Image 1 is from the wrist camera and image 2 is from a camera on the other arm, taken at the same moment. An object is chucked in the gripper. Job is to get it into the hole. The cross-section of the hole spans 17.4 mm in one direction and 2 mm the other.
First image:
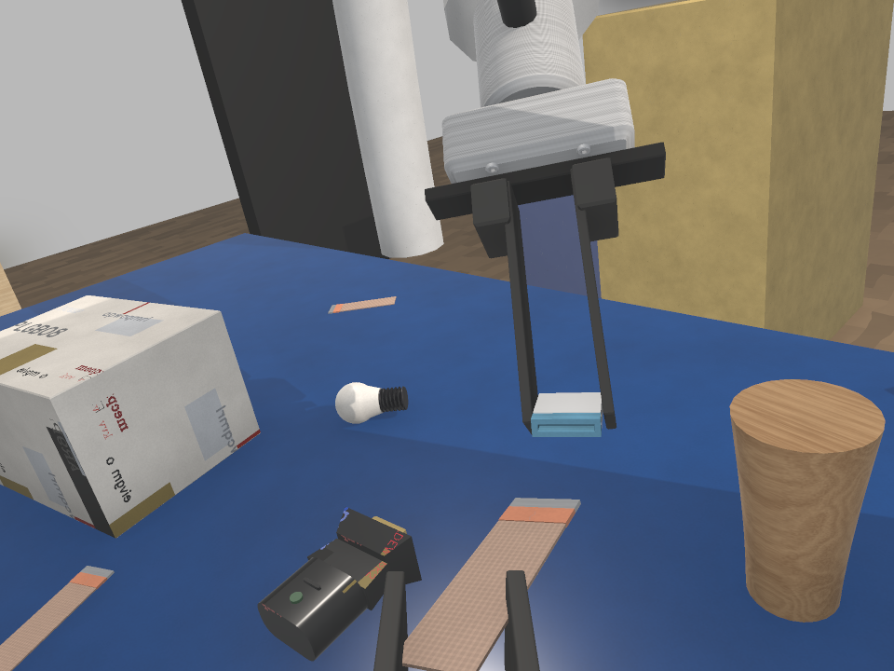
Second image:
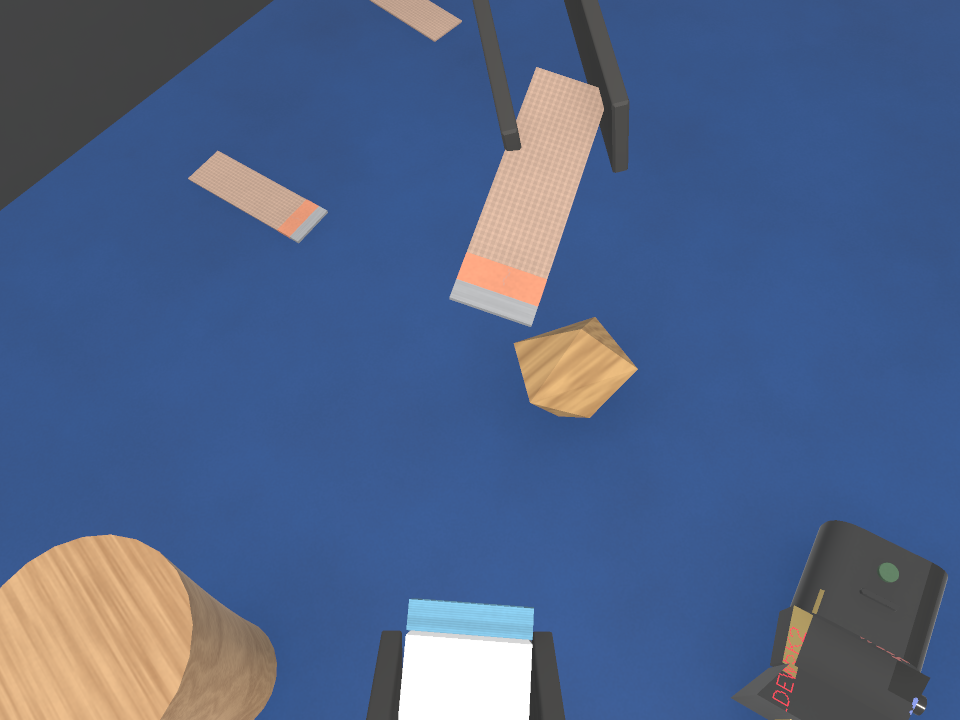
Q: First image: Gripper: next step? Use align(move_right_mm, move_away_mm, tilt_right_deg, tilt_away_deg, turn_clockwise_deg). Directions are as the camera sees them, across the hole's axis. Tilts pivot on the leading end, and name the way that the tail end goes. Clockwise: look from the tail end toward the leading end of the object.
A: align(1.0, 4.1, 14, -5, 8)
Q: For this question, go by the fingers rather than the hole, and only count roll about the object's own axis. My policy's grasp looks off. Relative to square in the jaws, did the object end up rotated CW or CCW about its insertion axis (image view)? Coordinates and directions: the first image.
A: CCW
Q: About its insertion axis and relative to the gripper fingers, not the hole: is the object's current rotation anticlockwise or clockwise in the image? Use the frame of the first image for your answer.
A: anticlockwise
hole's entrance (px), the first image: (565, 428)
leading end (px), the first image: (547, 500)
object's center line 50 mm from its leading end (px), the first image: (446, 645)
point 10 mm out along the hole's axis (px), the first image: (563, 441)
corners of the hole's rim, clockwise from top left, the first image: (537, 425), (593, 424), (594, 430), (538, 431)
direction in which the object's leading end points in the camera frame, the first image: [0.48, -0.30, 0.83]
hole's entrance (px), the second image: (472, 603)
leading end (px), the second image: (490, 312)
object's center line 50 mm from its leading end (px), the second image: (565, 102)
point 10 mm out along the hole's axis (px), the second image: (476, 544)
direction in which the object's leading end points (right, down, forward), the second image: [-0.32, 0.90, -0.29]
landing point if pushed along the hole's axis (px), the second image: (470, 603)
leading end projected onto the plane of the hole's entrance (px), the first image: (564, 415)
